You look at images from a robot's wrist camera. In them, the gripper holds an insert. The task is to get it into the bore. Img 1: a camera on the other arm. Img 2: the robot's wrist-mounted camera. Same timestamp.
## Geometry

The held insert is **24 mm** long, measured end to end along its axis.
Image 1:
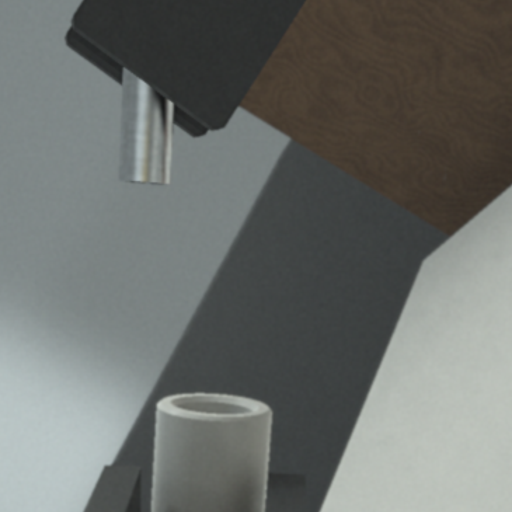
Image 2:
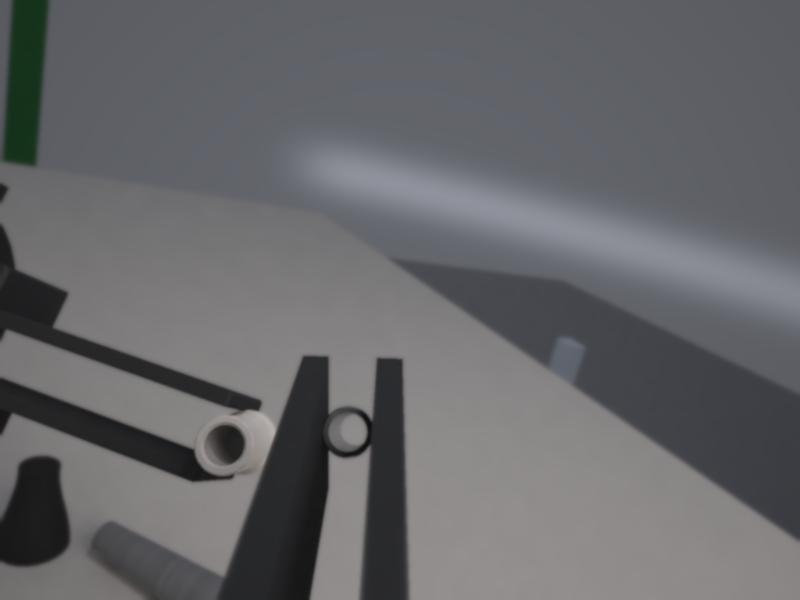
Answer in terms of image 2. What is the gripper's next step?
Shift the insert 29.9 mm left and 3.7 mm down in the image. Then push it straight in.
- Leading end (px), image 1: (144, 182)
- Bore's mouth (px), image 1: (214, 404)
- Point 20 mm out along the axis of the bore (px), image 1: (226, 225)
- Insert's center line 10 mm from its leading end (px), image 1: (147, 109)
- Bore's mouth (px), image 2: (223, 445)
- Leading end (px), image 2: (355, 429)
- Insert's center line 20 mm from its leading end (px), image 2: (349, 431)
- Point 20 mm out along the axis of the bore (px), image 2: (195, 449)
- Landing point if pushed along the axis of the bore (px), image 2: (361, 428)
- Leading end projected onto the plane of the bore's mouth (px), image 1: (135, 360)
